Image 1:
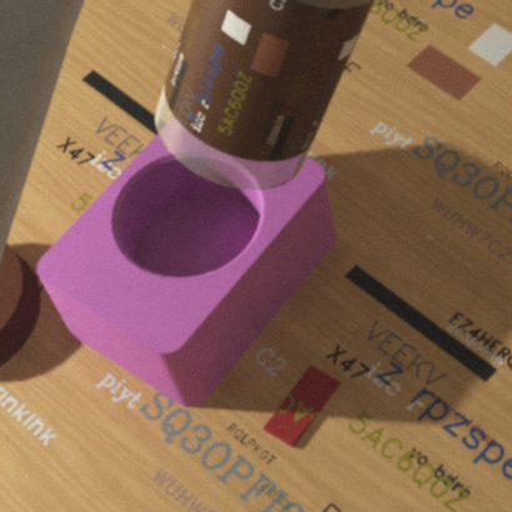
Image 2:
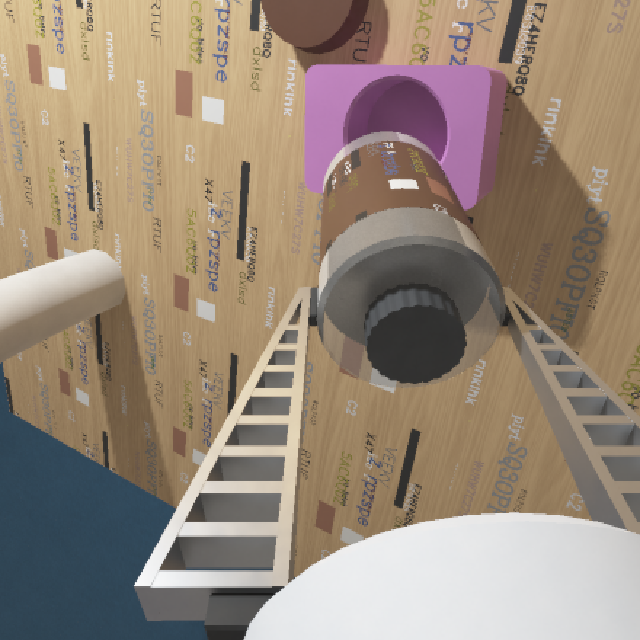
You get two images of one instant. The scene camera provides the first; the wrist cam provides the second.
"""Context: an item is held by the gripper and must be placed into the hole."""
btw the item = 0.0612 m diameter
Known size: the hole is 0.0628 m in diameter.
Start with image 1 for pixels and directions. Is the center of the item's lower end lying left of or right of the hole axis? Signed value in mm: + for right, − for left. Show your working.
Leading end at (229, 139), hole at (187, 213)
Gap along the axis ≈ 52.4 mm
Pushed straight in, it lands at (250, 212)
Its miss has a component of 59.5 px right
Scale that way ≈ 2.32 px/mm
Offset = 59.5 / 2.32 = 25.6 mm
So: 25.6
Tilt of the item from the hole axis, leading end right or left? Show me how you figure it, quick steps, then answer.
Leading end at (229, 139)
50 mm back along its center line: (267, 40)
If it were straight, that would be at (206, 57)
The difference has a component of 63.6 px right
At about 2.7 px/mm, that's 63.6 / 2.7 = 23.6 mm
Its back end leans asin(23.6 / 50) = 28° that way, so its leading end points left
So: left
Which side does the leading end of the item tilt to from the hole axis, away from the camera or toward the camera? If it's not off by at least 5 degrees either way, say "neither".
toward
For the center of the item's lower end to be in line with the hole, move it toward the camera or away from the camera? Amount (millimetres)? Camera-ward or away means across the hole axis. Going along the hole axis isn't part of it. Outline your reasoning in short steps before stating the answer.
Image 1: leading end at (229, 139), hole at (187, 213)
Image 2: leading end at (383, 190), hole at (394, 135)
Let g be the gap along the axis, d the offset away from image 1's camera, and s the offset to the right in image 1
s ≈ 25.6 mm
In image 1 it looks 22.6 mm out along the axis: 0.58 g + 0.81 d - 0.03 s = 22.6
In image 2 it looks 9.6 mm out along the axis: 0.35 g - 0.72 d - 0.59 s = 9.6
Solving: g = 52.5 mm, d = -8.8 mm
So: away, 8.8 mm
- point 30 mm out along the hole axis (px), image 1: (173, 172)
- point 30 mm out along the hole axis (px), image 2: (374, 139)
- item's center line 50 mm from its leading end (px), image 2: (392, 235)
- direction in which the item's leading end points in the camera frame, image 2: [0.00, -0.52, 0.85]
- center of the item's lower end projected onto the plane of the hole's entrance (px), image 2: (415, 176)
